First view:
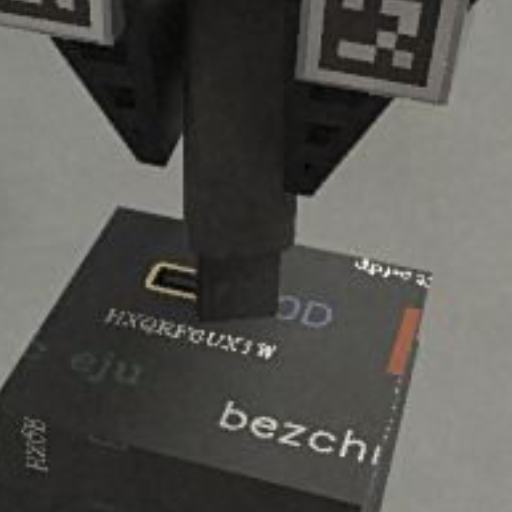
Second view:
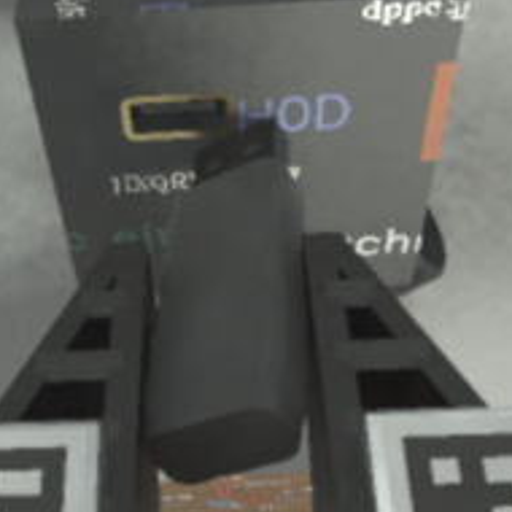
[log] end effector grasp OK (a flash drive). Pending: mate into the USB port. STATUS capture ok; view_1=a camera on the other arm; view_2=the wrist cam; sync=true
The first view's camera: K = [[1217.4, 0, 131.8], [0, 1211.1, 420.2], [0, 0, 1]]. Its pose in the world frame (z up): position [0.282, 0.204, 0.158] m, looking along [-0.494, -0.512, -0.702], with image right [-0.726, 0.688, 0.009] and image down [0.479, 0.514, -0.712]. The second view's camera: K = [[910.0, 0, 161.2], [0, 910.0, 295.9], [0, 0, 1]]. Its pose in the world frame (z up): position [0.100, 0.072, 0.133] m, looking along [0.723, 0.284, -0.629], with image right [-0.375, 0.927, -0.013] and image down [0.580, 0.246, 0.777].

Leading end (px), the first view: [235, 312]
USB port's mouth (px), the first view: [194, 284]
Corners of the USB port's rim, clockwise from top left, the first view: [160, 266], [238, 283], [228, 303], [150, 285]
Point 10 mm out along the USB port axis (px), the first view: [197, 231]
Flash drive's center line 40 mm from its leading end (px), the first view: [244, 51]
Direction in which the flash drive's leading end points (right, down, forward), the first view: [0.02, 0.81, 0.58]
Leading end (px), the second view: [242, 145]
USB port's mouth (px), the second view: [178, 116]
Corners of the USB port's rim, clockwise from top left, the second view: [127, 103], [226, 97], [228, 129], [132, 134]
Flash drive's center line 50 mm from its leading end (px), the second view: [220, 446]
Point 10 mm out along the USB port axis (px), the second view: [178, 169]
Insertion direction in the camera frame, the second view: [0.01, -0.78, 0.63]
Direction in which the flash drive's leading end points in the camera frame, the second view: [0.10, -0.68, 0.72]
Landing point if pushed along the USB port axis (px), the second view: [242, 142]
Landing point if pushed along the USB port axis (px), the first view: [235, 315]
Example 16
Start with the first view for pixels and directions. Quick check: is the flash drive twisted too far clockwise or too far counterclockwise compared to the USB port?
counterclockwise
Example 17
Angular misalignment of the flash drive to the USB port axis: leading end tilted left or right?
Right
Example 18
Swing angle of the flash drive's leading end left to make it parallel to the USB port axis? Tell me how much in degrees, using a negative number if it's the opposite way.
+2.5
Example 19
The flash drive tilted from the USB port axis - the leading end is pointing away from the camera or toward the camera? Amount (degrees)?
Toward, 8.8°
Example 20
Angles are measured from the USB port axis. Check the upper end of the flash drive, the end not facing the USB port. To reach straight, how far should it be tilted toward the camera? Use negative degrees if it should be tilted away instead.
8.8°
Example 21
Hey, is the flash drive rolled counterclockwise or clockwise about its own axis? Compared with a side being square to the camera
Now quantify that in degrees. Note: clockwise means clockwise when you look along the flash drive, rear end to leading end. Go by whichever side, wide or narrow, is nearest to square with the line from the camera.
Counterclockwise, 12.0°
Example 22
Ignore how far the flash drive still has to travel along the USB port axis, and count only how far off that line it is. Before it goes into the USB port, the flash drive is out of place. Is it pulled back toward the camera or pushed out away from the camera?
Pulled back
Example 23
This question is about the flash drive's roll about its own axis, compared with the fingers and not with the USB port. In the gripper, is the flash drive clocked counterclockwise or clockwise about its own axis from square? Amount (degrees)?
Counterclockwise, 26.6°
